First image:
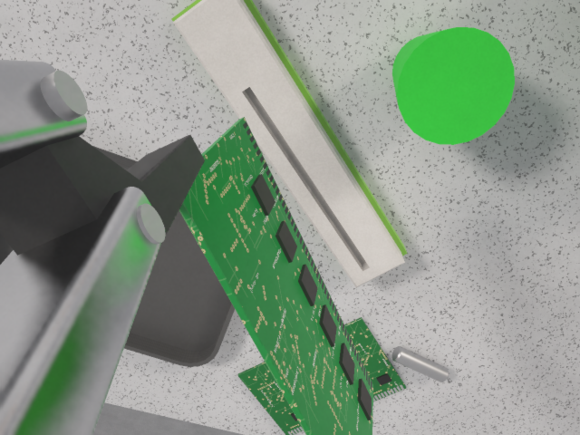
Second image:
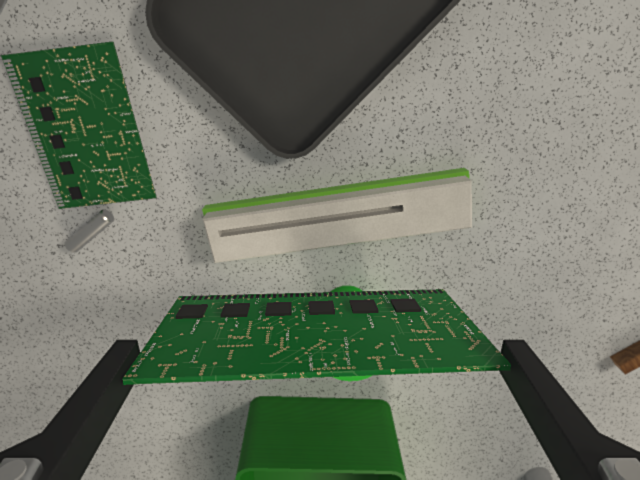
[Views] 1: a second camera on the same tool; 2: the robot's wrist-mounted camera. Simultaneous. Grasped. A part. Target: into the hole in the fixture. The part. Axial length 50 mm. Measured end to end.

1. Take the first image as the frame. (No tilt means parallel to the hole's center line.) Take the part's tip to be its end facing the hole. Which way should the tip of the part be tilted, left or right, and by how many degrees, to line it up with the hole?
Left, 8 degrees

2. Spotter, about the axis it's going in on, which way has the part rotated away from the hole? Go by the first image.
Clockwise

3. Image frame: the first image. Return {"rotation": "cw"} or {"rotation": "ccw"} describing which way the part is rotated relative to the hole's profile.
{"rotation": "cw"}

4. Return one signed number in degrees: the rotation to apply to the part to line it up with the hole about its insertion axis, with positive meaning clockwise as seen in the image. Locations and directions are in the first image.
-8

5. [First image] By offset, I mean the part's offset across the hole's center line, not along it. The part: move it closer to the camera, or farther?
Farther

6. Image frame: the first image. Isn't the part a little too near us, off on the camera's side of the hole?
Yes

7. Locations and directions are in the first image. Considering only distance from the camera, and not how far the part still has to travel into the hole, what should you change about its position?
Move it farther from the camera
